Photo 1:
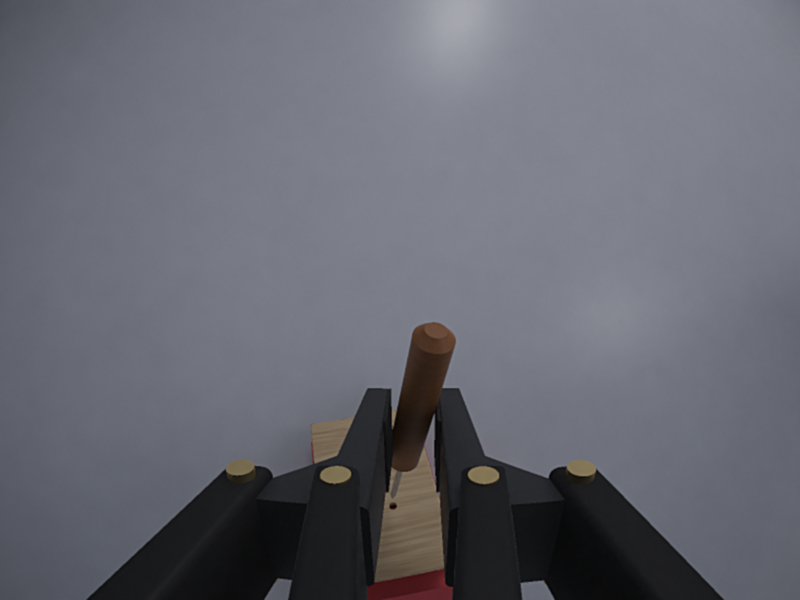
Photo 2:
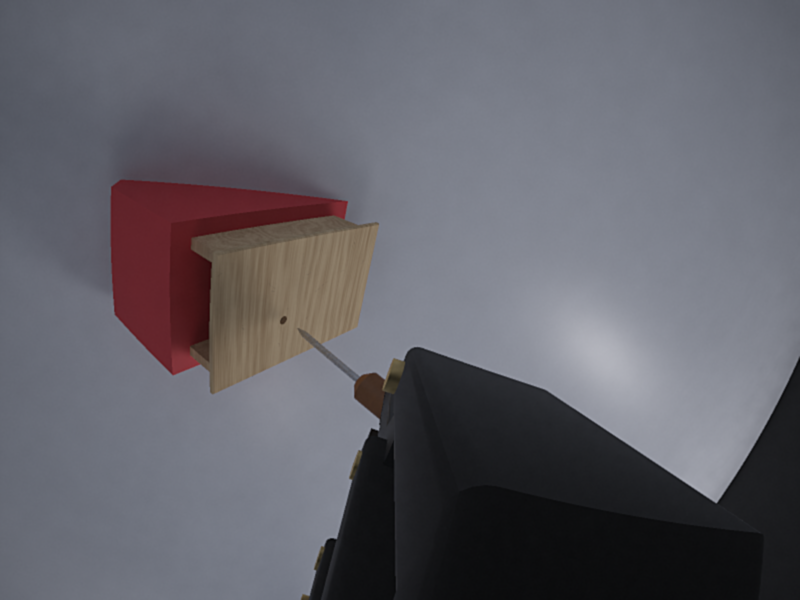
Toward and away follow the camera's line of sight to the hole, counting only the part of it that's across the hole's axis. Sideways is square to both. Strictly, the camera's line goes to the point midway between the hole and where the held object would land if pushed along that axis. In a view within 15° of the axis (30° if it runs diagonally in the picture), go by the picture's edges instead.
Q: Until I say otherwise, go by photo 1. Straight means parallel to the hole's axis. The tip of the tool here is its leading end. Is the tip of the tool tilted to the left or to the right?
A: The tip is tilted to the left.

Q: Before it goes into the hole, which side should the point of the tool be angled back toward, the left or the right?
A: It should be angled back toward the right.
